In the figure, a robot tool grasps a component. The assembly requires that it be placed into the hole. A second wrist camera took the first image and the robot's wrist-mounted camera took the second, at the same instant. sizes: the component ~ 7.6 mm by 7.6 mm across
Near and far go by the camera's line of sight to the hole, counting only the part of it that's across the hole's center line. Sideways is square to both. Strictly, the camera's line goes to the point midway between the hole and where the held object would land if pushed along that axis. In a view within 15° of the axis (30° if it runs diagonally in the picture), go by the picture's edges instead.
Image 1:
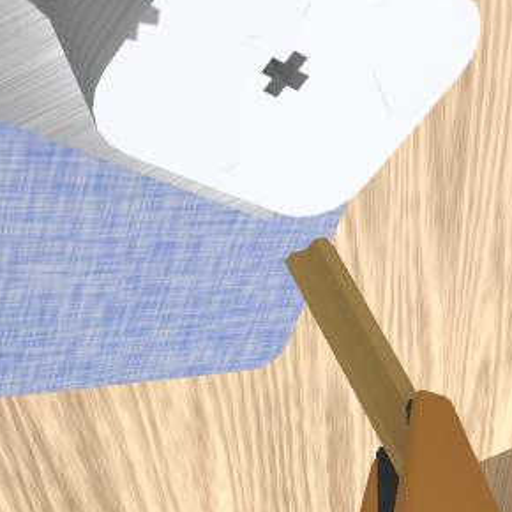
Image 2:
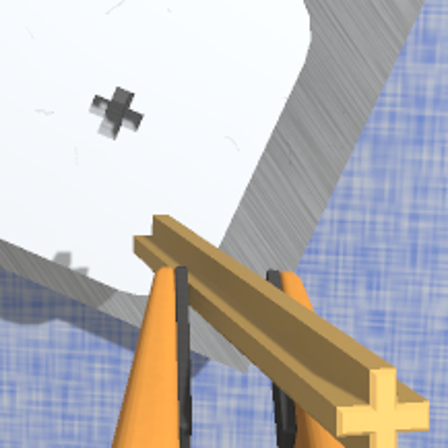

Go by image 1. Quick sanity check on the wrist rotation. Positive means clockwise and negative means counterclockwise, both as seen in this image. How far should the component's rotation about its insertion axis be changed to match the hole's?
22°
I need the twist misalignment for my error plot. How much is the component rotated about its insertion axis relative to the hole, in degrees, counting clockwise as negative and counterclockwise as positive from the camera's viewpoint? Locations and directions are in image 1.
22°
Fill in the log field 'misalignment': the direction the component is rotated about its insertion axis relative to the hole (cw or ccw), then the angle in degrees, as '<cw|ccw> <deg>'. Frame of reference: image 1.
ccw 22
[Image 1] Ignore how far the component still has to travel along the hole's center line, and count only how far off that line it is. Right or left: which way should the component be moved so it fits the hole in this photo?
right
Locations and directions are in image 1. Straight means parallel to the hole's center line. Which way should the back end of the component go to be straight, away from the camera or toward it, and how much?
Toward the camera, 19 degrees.
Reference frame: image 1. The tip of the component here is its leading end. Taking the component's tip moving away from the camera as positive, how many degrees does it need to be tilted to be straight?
19°
